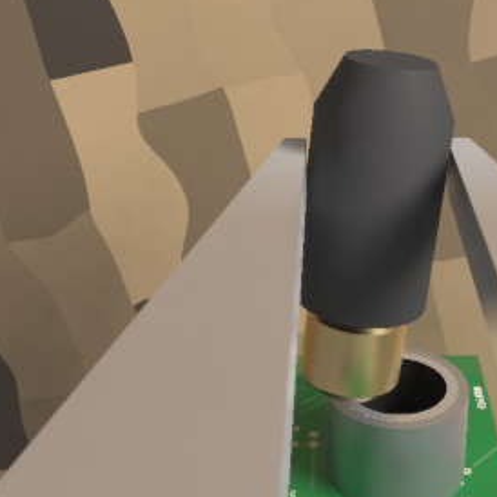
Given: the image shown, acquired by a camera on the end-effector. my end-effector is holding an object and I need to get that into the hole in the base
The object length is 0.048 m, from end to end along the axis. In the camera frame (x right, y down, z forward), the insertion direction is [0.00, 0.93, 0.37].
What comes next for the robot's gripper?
Tilt the object's rear end 6° to the left and 3° toward the viewer, pivoting on its tip. Shift the object 7 mm to the right and 5 mm away from the viewer. Then push it straight in.

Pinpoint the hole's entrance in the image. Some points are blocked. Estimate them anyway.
(396, 385)

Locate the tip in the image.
(347, 383)

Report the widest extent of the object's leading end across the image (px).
69

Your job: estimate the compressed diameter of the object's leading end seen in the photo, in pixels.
36

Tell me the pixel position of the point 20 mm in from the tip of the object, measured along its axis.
(364, 257)

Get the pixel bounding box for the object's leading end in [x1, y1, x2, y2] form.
[313, 365, 382, 402]

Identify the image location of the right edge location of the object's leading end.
(382, 387)

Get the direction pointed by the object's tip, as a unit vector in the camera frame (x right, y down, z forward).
[-0.11, 0.94, 0.32]

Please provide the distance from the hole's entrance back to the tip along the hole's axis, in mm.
4

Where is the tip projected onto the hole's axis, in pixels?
(397, 365)

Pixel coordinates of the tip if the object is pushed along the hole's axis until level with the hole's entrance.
(347, 404)
